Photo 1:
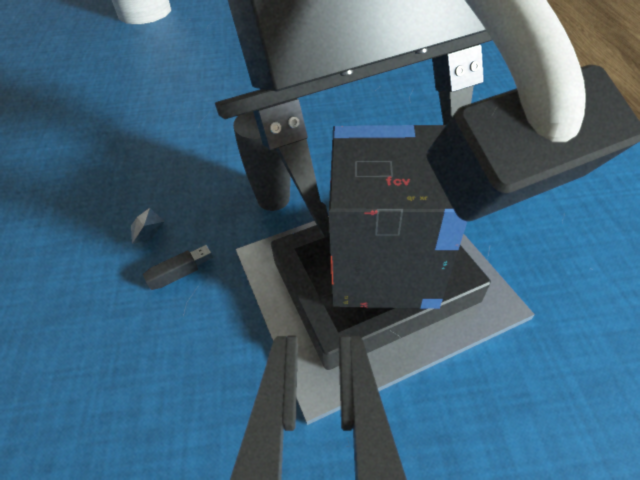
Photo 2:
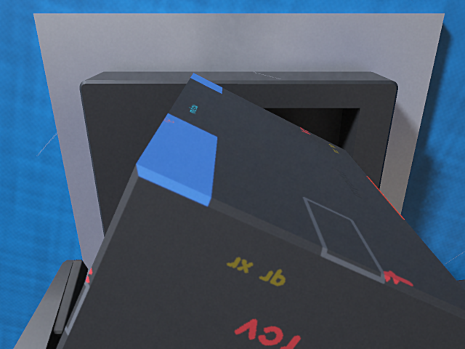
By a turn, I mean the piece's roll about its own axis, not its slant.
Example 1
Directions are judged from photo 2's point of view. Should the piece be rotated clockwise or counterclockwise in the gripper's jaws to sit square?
Counterclockwise

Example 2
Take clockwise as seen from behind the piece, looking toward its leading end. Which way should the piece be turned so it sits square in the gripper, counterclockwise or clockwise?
Counterclockwise

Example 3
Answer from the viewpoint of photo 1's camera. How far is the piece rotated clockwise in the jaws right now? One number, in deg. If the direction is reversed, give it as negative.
27

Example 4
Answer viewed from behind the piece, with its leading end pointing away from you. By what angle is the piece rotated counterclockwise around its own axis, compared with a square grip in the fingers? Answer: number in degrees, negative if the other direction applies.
-27

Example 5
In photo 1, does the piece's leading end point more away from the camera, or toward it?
Away
